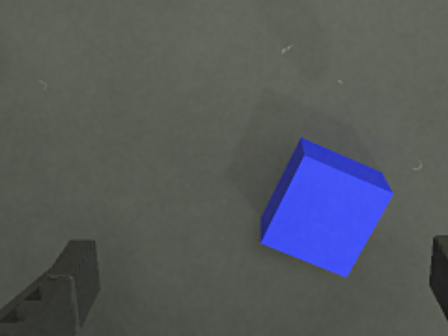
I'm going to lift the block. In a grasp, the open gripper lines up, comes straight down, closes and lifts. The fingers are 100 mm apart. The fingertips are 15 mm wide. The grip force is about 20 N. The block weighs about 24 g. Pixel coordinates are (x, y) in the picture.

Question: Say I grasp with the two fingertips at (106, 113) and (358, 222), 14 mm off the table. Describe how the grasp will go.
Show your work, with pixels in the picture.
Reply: Way in: a finger hits the block at (352, 249).
Answer: A finger hits the block on the way in.
